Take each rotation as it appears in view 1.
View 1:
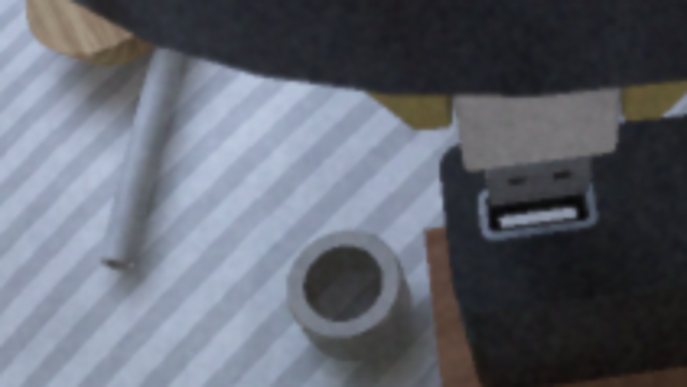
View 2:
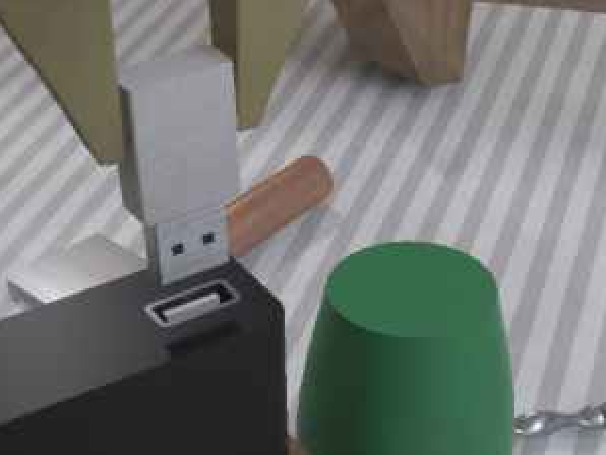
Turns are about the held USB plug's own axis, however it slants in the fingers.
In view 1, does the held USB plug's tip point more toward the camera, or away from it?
Away

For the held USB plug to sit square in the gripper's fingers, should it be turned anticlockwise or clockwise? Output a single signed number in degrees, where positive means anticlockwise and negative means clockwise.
-6
